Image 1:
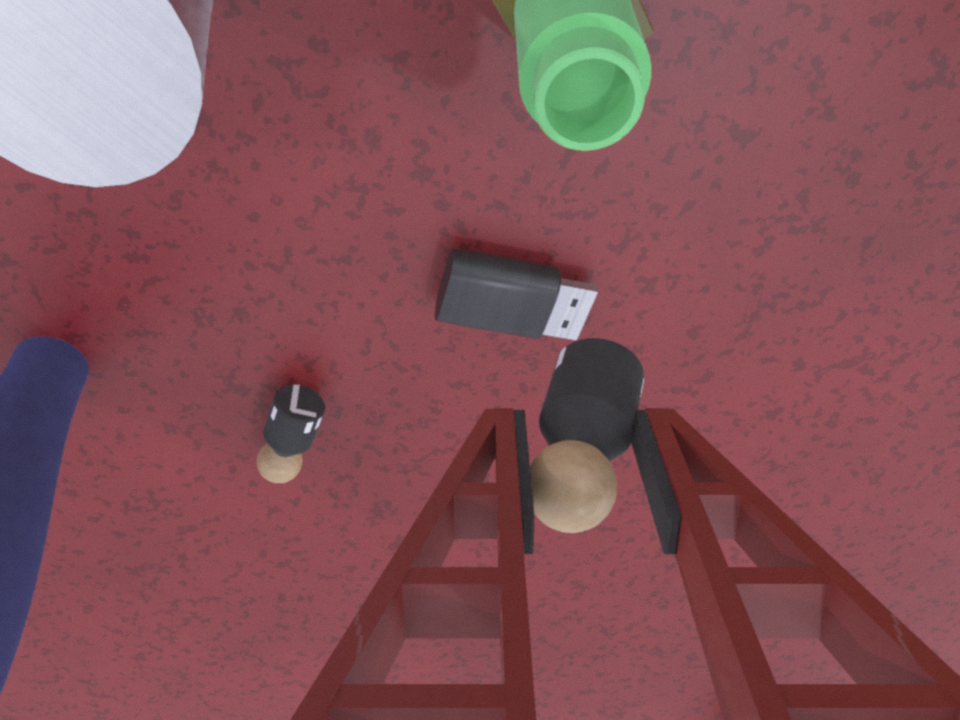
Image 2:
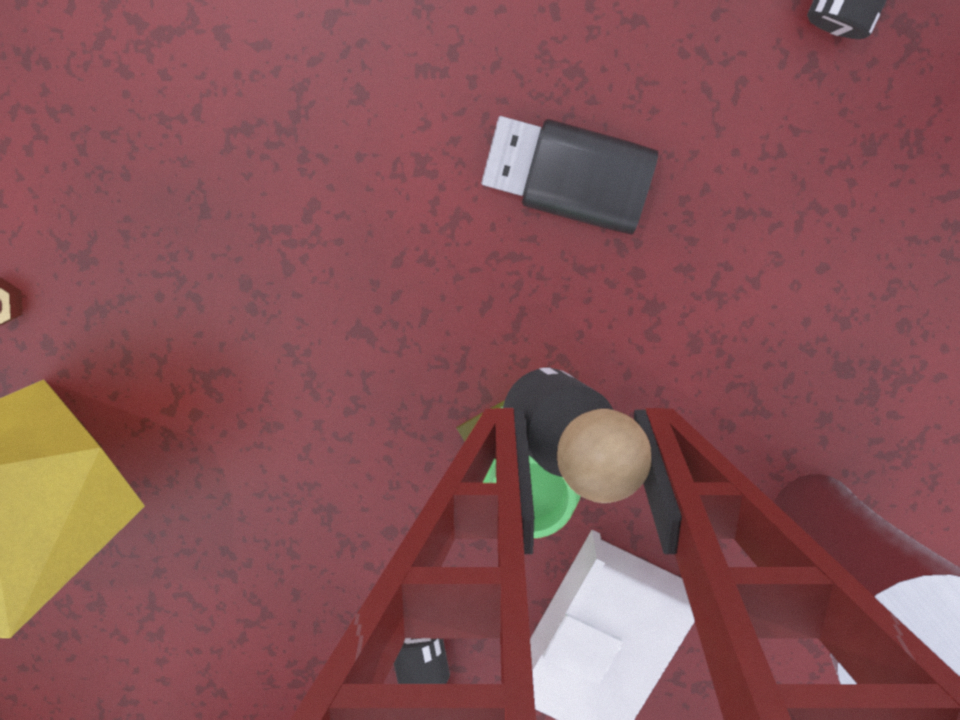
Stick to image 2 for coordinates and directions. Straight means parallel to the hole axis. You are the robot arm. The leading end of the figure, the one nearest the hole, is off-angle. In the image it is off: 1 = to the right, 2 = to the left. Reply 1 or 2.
2
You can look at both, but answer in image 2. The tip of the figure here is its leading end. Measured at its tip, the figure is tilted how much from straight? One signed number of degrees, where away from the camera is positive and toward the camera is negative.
-5°
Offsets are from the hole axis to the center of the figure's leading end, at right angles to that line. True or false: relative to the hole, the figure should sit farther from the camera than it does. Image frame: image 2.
True
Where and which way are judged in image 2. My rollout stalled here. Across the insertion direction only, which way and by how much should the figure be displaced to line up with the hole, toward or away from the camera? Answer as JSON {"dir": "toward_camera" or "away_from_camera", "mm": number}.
{"dir": "away_from_camera", "mm": 24.5}
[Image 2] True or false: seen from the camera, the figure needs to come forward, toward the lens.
False
